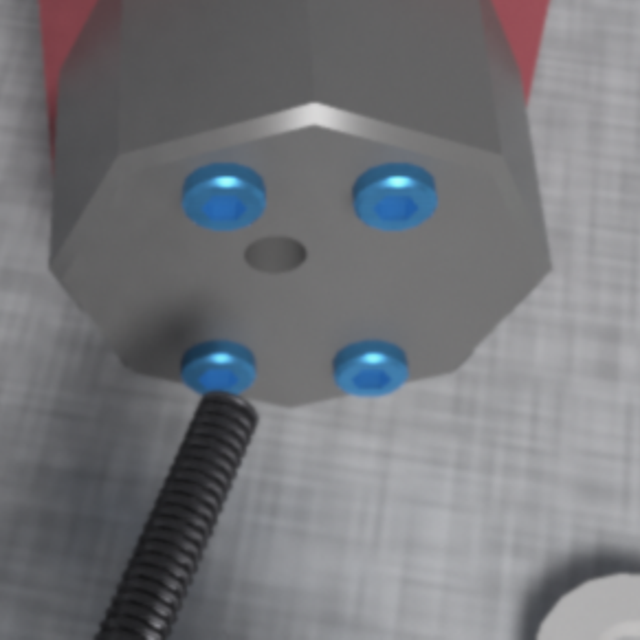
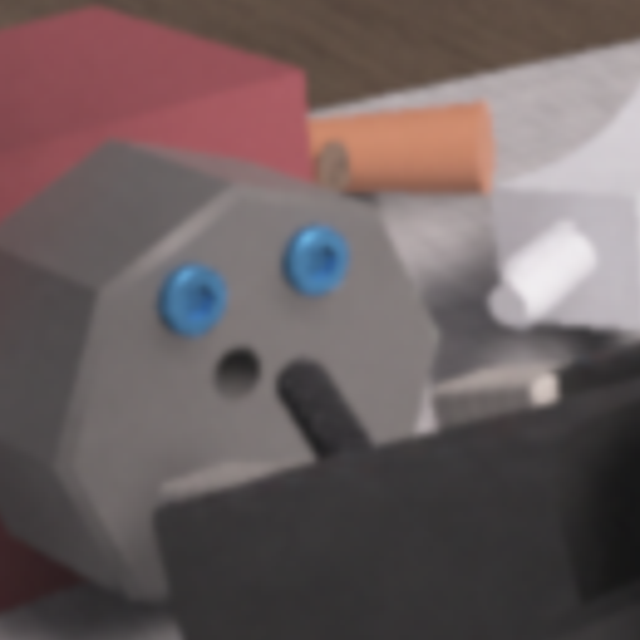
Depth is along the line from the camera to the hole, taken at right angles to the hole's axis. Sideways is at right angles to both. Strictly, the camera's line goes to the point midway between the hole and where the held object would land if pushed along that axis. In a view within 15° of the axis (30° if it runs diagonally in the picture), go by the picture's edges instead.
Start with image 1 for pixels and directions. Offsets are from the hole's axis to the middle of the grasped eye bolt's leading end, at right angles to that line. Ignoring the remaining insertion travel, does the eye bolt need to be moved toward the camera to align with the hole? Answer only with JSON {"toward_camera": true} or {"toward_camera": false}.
{"toward_camera": false}
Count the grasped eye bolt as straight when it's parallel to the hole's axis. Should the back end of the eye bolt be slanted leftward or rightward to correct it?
It should be slanted rightward.
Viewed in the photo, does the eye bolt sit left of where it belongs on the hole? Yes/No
Yes
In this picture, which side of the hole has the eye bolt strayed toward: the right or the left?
It has strayed toward the left.
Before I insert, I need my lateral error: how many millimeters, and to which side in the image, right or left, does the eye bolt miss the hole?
4.1 mm, left
